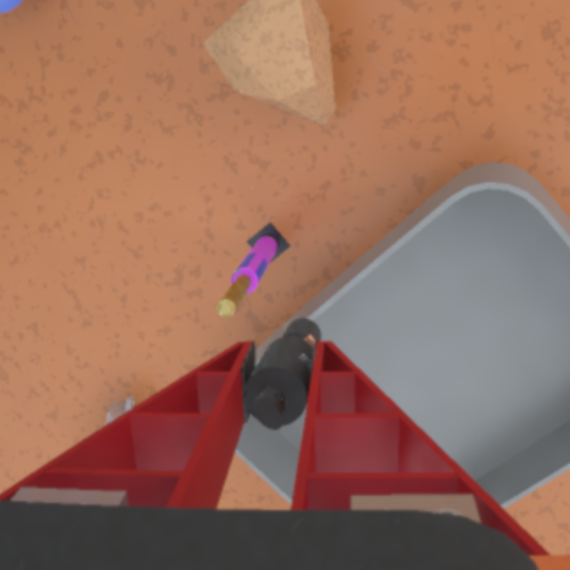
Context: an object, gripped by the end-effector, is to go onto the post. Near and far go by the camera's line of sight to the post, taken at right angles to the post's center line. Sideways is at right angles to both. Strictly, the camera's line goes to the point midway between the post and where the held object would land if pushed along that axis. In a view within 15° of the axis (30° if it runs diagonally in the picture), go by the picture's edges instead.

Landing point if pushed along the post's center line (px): [306, 320]
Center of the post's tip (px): [225, 309]
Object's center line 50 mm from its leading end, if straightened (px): [288, 402]
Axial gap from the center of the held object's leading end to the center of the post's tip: 16 mm

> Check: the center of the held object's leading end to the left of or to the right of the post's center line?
Right

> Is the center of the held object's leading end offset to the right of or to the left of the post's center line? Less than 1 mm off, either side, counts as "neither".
Right
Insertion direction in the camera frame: [0.00, -0.34, 0.94]

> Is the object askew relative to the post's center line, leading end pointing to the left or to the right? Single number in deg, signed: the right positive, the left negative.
3.5
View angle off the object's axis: 17.9°
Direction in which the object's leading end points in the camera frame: [0.06, -0.33, 0.94]
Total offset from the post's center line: 25 mm
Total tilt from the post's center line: 3.7°
